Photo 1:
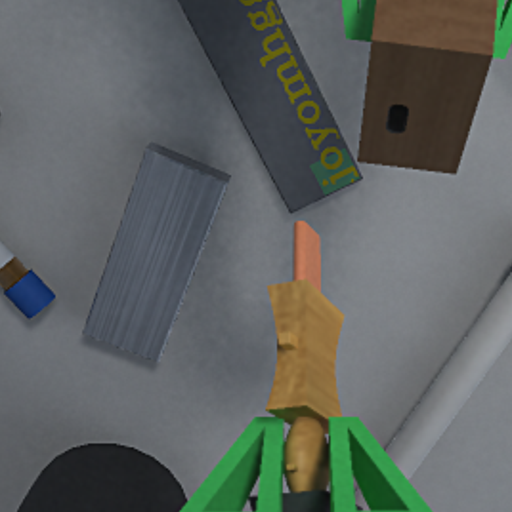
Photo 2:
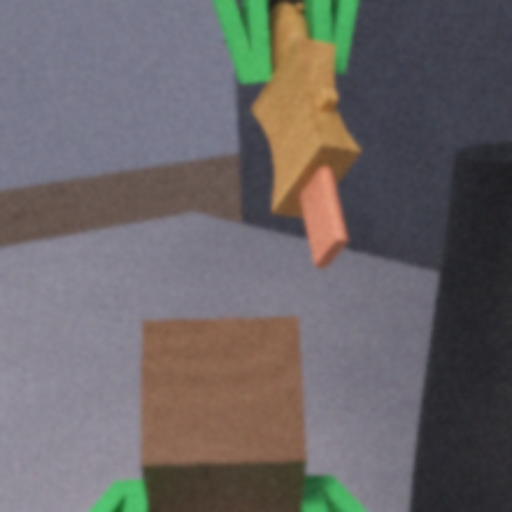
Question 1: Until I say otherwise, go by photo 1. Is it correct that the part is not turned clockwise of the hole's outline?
Yes
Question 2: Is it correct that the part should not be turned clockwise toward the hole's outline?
No
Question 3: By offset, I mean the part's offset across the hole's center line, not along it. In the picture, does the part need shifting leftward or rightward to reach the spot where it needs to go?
It needs shifting rightward.
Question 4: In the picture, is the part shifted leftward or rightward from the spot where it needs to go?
It's shifted leftward.
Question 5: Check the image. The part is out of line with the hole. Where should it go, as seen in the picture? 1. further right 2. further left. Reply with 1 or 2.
1
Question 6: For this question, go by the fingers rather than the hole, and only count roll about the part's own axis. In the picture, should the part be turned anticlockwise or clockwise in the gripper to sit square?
clockwise
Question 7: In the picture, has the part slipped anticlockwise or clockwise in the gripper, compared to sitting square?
anticlockwise
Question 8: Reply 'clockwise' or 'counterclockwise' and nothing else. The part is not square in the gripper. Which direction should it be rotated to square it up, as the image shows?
clockwise
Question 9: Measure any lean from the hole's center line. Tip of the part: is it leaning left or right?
Left.
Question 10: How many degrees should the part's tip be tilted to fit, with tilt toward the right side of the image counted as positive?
7°
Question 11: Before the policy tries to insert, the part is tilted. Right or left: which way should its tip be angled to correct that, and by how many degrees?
Right, 7 degrees
